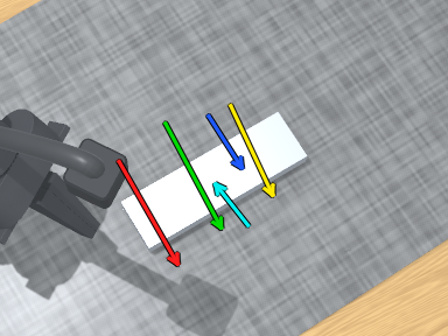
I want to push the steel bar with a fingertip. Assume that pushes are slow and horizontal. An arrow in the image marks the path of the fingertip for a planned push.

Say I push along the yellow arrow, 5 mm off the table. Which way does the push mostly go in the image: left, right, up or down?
down

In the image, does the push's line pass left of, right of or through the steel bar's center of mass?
Right of it

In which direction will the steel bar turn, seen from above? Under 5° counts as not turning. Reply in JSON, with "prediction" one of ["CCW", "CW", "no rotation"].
{"prediction": "CW"}
